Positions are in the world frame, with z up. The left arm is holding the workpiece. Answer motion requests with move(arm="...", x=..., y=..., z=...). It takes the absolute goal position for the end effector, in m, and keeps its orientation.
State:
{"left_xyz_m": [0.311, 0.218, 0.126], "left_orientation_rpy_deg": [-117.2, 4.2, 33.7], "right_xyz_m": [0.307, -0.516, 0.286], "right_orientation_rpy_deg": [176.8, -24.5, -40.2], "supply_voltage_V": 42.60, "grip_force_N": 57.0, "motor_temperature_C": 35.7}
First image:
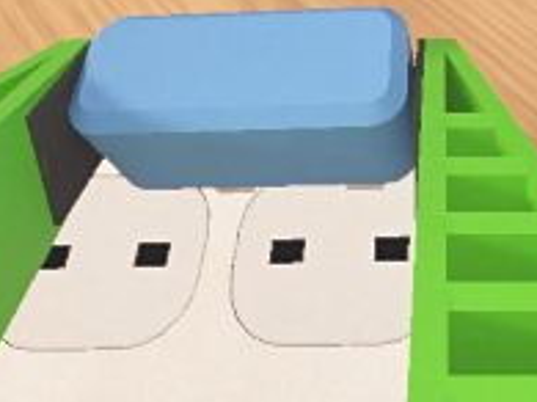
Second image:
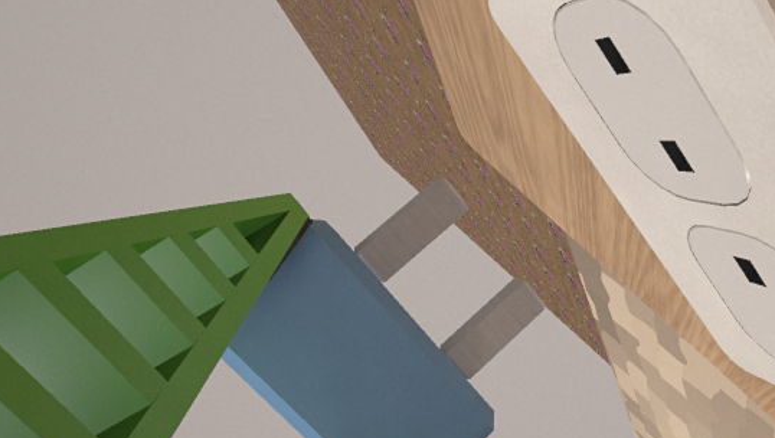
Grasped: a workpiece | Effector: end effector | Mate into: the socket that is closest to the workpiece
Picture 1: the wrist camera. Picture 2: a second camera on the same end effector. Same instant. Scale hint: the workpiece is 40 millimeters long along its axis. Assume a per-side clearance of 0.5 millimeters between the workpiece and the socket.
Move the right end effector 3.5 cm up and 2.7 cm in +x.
move(arm="right", x=0.334, y=-0.516, z=0.321)

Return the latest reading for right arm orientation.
[176.8, -24.5, -40.2]
